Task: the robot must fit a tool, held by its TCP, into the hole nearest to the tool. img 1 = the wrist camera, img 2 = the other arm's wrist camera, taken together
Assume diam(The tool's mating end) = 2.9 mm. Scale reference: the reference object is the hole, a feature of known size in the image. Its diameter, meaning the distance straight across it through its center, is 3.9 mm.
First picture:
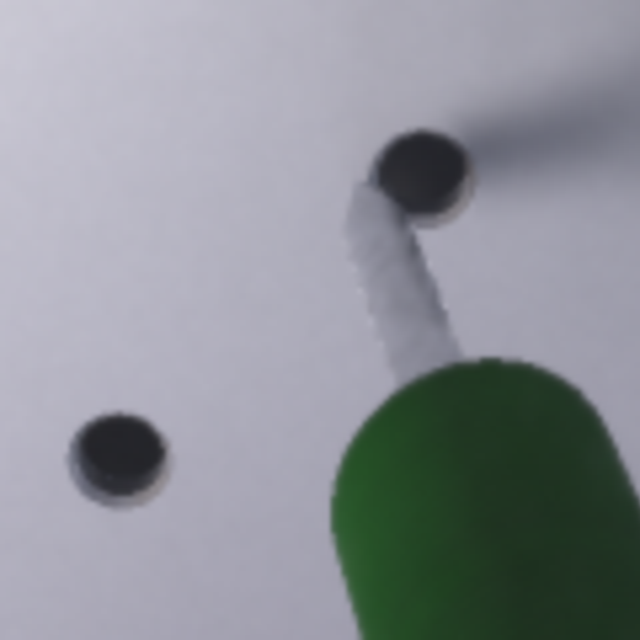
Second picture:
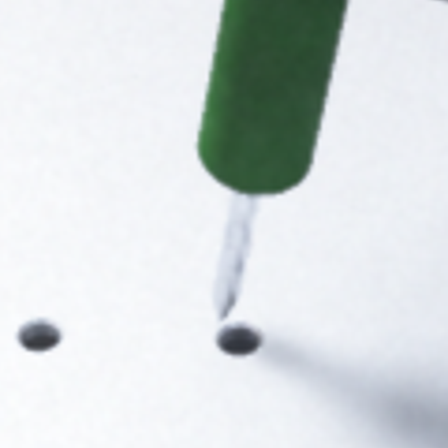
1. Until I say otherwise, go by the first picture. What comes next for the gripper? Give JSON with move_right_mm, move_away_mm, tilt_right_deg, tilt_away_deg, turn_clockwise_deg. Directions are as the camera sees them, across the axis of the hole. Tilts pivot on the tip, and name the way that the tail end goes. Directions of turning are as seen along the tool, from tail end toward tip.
{"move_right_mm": 2.7, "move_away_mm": -0.3, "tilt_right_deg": -13, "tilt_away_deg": 3, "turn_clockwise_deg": 0}
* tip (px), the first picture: [359, 183]
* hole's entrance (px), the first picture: [422, 179]
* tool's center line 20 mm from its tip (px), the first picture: [451, 432]
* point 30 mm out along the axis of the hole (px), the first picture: [396, 617]
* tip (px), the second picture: [219, 322]
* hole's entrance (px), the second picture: [239, 338]
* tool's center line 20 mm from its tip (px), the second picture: [248, 182]
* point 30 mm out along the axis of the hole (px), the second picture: [229, 85]
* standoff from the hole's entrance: 0.2 mm
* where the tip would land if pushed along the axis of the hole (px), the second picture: [219, 324]
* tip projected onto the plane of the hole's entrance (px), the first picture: [359, 180]
